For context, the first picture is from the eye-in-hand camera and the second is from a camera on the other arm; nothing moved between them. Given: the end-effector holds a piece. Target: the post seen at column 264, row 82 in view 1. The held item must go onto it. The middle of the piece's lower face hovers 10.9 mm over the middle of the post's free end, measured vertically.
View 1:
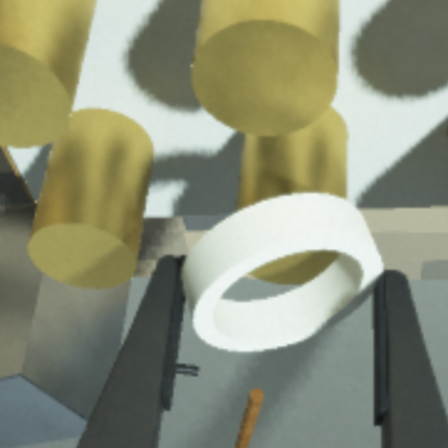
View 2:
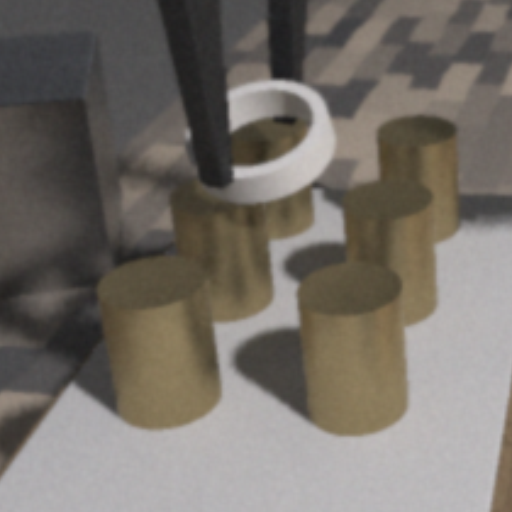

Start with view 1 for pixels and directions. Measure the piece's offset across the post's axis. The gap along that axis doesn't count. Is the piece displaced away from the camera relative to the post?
Yes
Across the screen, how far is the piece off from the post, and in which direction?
3.7 mm to the right
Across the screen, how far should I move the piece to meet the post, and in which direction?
3.7 mm to the left
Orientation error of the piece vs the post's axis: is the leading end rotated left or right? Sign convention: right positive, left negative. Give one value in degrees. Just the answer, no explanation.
-20
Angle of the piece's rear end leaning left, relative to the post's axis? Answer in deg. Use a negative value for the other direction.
-20
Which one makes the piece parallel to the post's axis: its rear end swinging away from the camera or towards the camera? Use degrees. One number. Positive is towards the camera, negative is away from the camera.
+1
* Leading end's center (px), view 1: (273,257)
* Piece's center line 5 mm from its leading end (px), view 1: (281,280)
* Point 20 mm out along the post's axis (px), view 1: (255,183)
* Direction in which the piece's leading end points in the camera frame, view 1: [-0.27, -0.87, 0.41]
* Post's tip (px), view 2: (387,198)
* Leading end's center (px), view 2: (266,153)
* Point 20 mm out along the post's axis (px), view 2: (383,125)
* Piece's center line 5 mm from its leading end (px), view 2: (260,139)
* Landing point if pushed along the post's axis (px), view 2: (270,193)
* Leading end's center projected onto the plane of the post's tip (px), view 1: (276,209)
